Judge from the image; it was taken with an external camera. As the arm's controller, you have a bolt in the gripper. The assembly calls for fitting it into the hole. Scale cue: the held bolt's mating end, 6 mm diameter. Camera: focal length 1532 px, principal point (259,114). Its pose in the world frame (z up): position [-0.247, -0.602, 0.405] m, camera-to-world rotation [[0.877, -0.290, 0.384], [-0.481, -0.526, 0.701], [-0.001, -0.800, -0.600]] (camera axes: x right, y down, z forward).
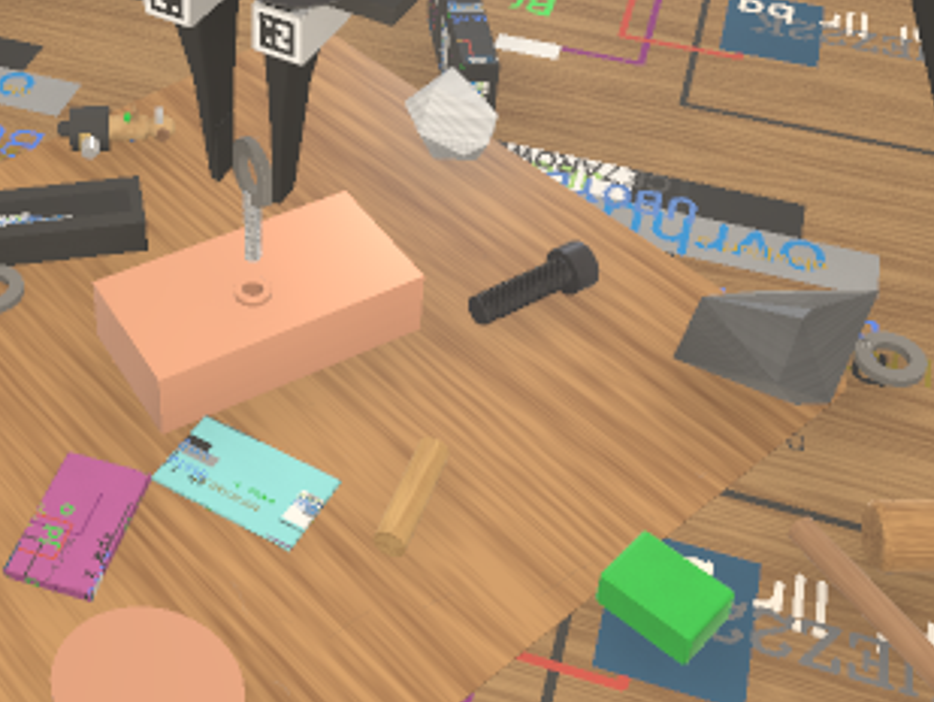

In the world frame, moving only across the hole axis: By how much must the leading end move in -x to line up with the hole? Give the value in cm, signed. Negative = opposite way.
-0.01

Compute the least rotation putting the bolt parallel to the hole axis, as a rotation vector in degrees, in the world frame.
[0, 0, 0]

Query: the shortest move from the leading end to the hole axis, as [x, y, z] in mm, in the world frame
[0.1, 0.0, 0.0]

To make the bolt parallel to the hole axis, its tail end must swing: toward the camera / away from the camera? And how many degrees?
0°
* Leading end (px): (252,257)
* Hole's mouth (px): (252,288)
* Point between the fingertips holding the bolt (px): (252,184)
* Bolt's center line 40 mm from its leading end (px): (252,167)
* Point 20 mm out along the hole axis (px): (252,246)
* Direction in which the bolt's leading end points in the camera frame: [0.00, 0.80, 0.60]
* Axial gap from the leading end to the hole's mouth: 1.49 cm
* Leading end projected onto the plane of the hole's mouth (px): (252,288)
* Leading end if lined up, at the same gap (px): (252,256)
